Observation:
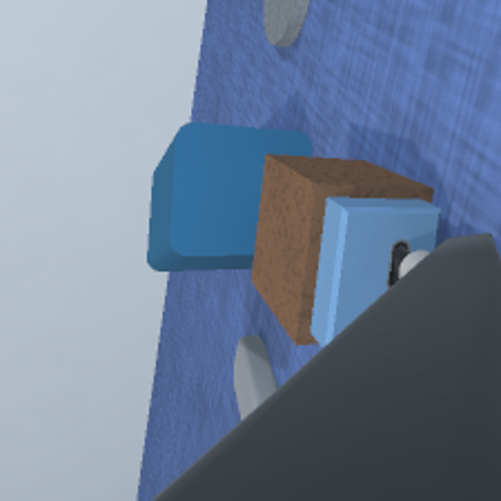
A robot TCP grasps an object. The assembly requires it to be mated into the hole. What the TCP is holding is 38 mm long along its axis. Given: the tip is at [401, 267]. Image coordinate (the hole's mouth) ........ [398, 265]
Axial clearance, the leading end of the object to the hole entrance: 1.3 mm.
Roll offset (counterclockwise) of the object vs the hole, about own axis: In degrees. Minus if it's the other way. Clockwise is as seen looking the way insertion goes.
+21
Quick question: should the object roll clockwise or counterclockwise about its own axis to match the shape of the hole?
clockwise
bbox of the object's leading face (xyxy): [391, 245, 411, 289]
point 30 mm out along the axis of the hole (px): [486, 327]
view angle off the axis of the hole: 30°
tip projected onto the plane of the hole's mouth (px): [398, 265]
